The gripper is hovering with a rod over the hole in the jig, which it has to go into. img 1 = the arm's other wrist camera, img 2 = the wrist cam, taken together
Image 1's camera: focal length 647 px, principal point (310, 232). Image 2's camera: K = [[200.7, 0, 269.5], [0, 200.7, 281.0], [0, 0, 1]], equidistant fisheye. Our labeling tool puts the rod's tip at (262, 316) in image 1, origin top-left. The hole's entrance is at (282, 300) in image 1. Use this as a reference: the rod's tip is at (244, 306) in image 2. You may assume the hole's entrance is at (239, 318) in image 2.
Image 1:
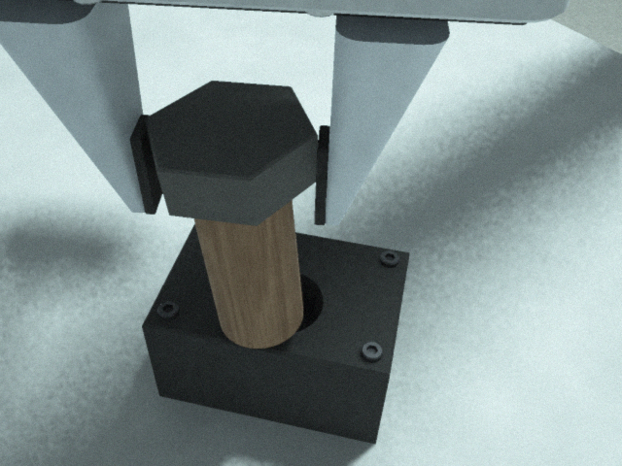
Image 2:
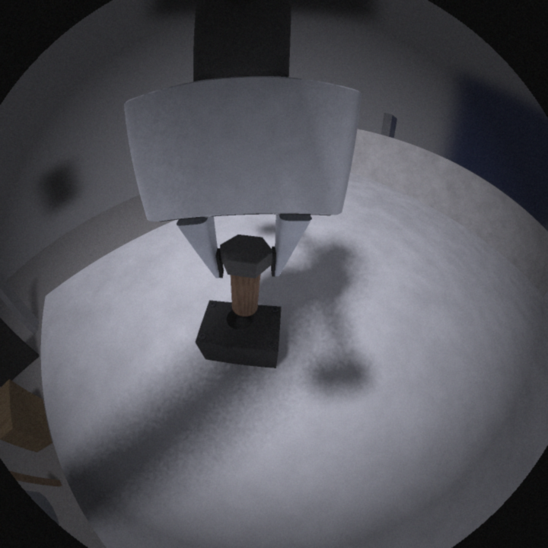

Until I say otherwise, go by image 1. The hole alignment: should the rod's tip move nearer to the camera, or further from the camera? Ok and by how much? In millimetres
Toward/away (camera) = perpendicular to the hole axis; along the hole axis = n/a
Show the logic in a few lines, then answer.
Image 1: tip at (262, 316), hole at (282, 300)
Image 2: tip at (244, 306), hole at (239, 318)
Let g be the gap along the axis, d the offset away from image 1's camera, and s the offset to the right in image 1
s ≈ -5.4 mm
In image 1 it looks -4.1 mm out along the axis: 0.63 g + 0.77 d + 0.02 s = -4.1
In image 2 it looks 8.8 mm out along the axis: 0.58 g - 0.82 d + 0.03 s = 8.8
Solving: g = 3.8 mm, d = -8.3 mm
Answer: 8.3 mm further

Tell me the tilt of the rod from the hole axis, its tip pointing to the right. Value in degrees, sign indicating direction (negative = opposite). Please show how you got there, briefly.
Tip at (262, 316)
50 mm back along its center line: (235, 166)
If it were straight, that would be at (256, 165)
The difference has a component of 20.5 px to the left
At about 4.91 px/mm, that's 20.5 / 4.91 = 4.2 mm
Its top leans asin(4.2 / 50) = 5° that way, so its tip points to the right
Answer: +5

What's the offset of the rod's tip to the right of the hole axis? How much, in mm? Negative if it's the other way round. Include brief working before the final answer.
Tip at (262, 316), hole at (282, 300)
Gap along the axis ≈ 3.8 mm
Pushed straight in, it lands at (262, 325)
Its miss has a component of 20.1 px to the left
Scale that way ≈ 3.74 px/mm
Offset = 20.1 / 3.74 = 5.4 mm
Answer: -5.4

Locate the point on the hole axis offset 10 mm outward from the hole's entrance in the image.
(281, 276)

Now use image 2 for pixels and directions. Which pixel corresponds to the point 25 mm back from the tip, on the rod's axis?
(245, 286)

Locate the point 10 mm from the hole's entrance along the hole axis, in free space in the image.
(238, 311)

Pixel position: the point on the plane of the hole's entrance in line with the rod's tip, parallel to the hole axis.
(245, 309)
